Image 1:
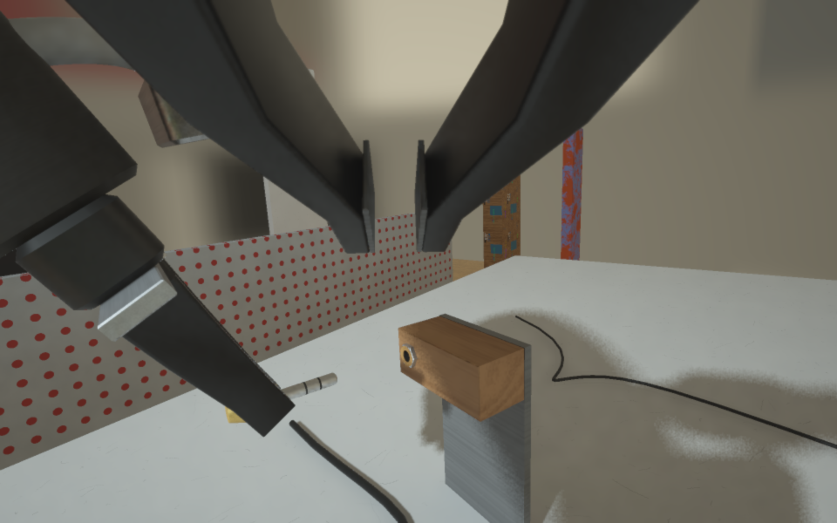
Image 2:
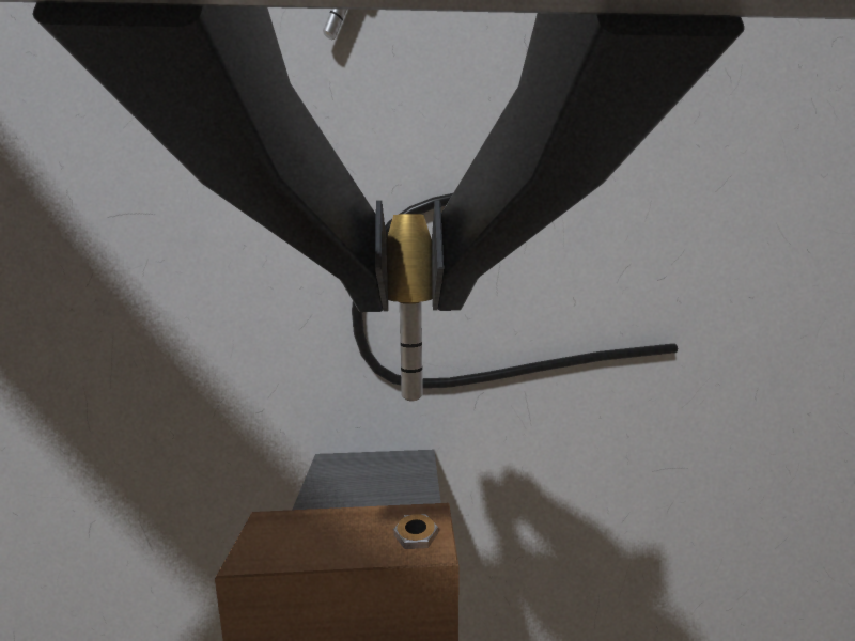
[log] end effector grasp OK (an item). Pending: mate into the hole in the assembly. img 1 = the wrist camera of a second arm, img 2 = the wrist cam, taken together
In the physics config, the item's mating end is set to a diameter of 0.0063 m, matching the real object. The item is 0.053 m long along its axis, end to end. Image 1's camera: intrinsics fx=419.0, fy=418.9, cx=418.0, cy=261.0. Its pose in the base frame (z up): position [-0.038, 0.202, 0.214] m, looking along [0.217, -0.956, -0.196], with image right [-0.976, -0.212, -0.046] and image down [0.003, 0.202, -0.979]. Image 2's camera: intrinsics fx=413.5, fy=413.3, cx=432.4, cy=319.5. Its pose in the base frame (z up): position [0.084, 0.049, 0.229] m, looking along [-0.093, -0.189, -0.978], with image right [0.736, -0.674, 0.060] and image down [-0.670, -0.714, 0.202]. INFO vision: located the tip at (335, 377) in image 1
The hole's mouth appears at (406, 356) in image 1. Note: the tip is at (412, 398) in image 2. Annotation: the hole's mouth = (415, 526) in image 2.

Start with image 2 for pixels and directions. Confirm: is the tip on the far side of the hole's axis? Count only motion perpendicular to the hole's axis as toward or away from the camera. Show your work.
Image 2: tip at (412, 398), hole at (415, 526)
Image 1: tip at (335, 377), hole at (406, 356)
Let g be the gap along the axis, d the offset away from image 2's camera, and s the offset to the right in image 2
s ≈ -0.4 mm
In image 2 it looks 34.5 mm out along the axis: 0.79 g + 0.62 d = 34.5
In image 1 it looks -1.0 mm across the axis (down is positive): 0.88 d - 0.47 s = -1.0
Solving: g = 44.7 mm, d = -1.3 mm
Answer: no
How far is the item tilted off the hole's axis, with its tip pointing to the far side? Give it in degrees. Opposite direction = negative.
0
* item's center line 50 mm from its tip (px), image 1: (234, 411)
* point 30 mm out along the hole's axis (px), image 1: (360, 371)
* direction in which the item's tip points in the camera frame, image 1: [0.81, -0.15, 0.57]
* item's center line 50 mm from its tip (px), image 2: (408, 226)
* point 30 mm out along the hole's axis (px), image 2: (414, 441)
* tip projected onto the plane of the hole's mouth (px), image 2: (414, 529)
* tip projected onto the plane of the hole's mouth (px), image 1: (406, 354)
